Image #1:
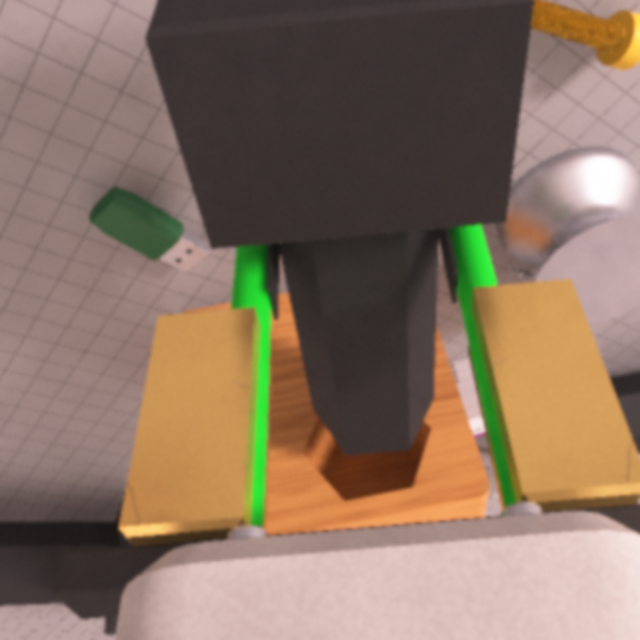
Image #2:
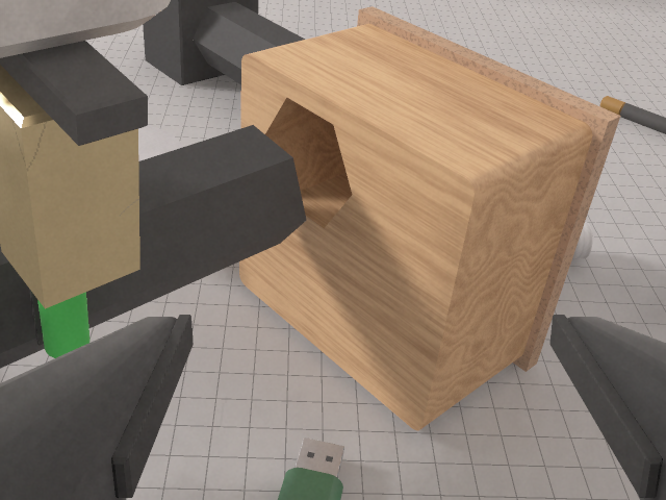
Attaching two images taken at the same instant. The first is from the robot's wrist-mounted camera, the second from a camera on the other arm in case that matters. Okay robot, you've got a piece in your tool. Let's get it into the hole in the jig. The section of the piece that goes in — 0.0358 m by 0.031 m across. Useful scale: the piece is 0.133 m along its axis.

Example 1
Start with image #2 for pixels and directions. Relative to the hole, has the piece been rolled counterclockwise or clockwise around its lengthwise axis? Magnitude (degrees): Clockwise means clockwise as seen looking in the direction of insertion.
clockwise, 7°

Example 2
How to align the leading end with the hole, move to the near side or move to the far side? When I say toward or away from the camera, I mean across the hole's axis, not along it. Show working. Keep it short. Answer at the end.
Image #2: leading end at [267, 185], hole at [305, 164]
Image #1: leading end at [373, 404], hole at [367, 440]
Let g be the gap along the axis, d the offset away from image #2's camera, and s the offset downward in image #2
s ≈ 1.8 mm
In image #2 it looks 12.6 mm out along the axis: 0.81 g + 0.58 d = 12.6
In image #1 it looks 2.9 mm across the axis (right is positive): 0.72 d - 0.69 s = 2.9
Solving: g = 11.4 mm, d = 5.8 mm
Answer: near side
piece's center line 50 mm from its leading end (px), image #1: [363, 292]
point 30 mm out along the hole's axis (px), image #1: [361, 385]
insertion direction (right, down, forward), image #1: [0.07, 0.69, 0.72]
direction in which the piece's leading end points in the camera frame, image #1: [0.07, 0.69, 0.72]
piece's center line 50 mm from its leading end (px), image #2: [108, 246]
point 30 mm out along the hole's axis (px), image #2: [220, 196]
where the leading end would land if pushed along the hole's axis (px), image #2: [297, 173]
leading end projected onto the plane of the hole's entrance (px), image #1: [375, 424]
